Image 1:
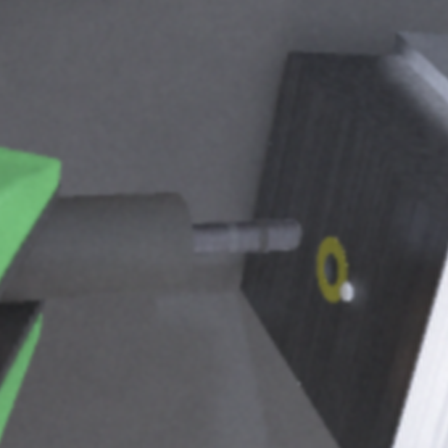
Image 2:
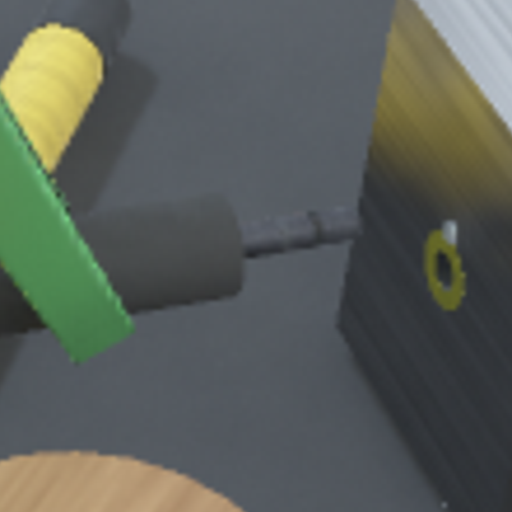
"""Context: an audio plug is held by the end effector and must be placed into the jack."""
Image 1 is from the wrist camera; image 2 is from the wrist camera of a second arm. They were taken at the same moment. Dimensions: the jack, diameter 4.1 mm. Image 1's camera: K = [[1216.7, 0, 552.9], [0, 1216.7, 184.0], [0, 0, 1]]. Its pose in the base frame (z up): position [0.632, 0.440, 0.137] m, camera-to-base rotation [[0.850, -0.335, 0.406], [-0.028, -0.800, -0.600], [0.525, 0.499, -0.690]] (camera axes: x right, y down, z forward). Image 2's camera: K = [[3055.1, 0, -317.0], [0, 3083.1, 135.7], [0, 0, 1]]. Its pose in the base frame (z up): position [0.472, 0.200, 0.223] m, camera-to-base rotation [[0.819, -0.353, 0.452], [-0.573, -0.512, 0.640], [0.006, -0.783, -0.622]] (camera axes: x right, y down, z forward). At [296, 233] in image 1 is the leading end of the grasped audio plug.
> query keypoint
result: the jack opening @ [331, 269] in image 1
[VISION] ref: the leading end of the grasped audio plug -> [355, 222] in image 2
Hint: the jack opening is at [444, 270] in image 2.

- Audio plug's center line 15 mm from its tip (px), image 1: [167, 241]
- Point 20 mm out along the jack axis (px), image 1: [169, 282]
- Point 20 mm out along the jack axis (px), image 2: [255, 302]
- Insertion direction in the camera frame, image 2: [0.97, -0.15, 0.19]
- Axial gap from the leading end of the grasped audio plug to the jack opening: 6.7 mm
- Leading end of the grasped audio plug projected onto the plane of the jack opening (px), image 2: [418, 212]
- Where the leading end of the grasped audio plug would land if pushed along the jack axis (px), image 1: [349, 231]
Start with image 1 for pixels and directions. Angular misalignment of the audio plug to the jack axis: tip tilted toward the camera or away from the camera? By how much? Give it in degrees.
0°
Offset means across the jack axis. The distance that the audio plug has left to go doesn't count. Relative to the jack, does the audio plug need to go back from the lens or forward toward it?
Back from the lens, 5.4 mm.
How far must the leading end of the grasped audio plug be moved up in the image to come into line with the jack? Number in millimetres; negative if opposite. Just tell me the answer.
-4.5
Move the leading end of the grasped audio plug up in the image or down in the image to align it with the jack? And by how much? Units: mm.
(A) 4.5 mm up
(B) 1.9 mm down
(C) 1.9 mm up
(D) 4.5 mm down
D
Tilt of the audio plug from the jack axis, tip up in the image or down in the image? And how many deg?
0°
